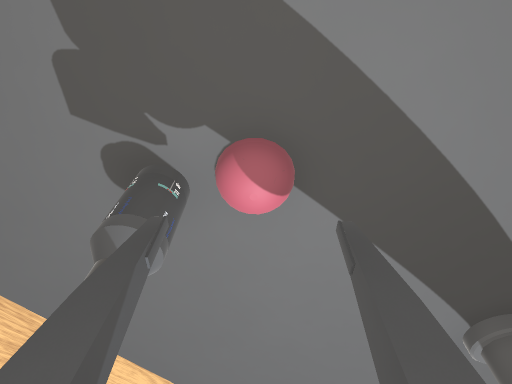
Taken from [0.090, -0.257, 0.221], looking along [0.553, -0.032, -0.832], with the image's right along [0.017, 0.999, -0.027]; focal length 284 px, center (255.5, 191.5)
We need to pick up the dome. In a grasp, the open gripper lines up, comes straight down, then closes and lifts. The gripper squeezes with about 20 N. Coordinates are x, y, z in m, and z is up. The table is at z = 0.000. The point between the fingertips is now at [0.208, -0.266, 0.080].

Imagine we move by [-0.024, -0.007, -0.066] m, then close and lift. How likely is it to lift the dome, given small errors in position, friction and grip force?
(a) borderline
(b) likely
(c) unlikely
c

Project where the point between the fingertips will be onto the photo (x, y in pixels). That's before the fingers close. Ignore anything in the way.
[246, 145]

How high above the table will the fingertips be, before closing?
0.014 m

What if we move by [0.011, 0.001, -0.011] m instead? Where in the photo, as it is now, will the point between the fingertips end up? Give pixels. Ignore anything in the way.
[254, 225]

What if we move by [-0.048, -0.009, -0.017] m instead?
[236, 143]

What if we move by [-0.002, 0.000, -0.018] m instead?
[252, 204]

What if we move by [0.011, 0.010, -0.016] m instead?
[267, 220]
